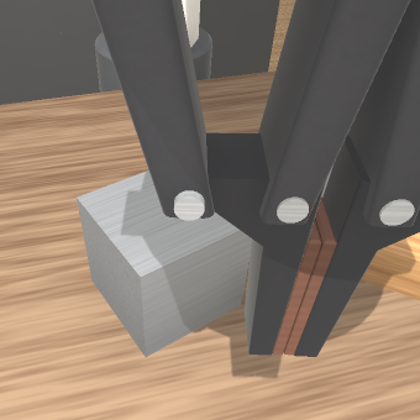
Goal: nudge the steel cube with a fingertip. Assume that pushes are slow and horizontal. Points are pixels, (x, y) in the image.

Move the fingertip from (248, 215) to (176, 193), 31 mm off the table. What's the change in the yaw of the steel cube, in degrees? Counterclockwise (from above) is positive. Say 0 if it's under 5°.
23
